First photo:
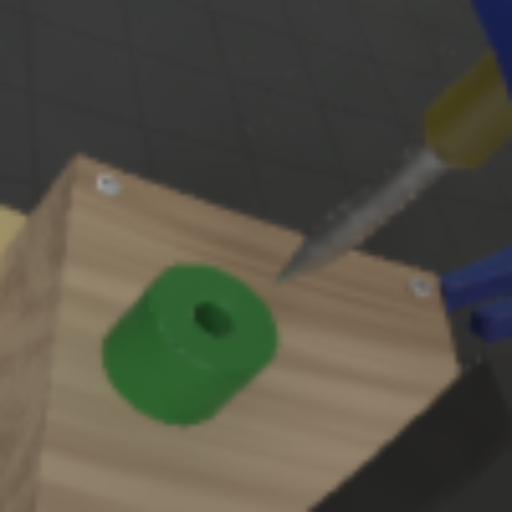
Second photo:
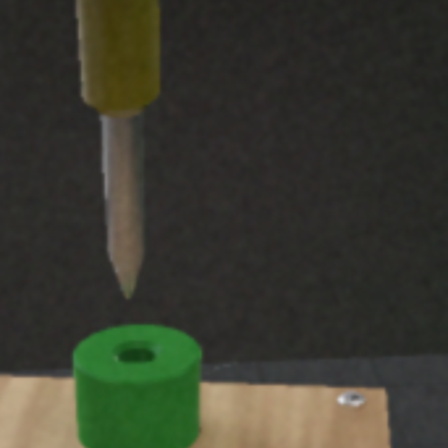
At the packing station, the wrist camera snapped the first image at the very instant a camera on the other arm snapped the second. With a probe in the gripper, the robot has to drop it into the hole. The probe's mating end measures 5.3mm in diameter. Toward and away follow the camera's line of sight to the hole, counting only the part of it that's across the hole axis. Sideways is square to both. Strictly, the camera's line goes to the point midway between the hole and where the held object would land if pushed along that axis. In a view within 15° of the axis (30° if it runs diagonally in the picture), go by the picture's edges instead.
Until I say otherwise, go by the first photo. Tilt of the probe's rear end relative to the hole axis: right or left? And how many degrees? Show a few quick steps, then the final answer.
Tip at [276, 282]
30 mm back along its center line: [447, 141]
If it were straight, that would be at [412, 127]
The difference has a component of 36.6 px right
At about 8.1 px/mm, that's 36.6 / 8.1 = 4.5 mm
Its rear end leans asin(4.5 / 30) = 9° that way, so its tip points left
=> 9° right

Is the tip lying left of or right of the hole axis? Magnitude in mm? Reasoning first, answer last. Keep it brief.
Tip at [276, 282], hole at [217, 316]
Gap along the axis ≈ 10.0 mm
Pushed straight in, it lands at [235, 325]
Its miss has a component of 19.4 px right
Scale that way ≈ 7.25 px/mm
Offset = 19.4 / 7.25 = 2.7 mm
=> 2.7 mm right
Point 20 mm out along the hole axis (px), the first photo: [300, 226]
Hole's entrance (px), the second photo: [136, 351]
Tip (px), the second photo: [128, 297]
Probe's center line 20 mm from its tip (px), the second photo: [124, 170]
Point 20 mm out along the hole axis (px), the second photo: [134, 223]
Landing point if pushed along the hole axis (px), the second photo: [130, 359]
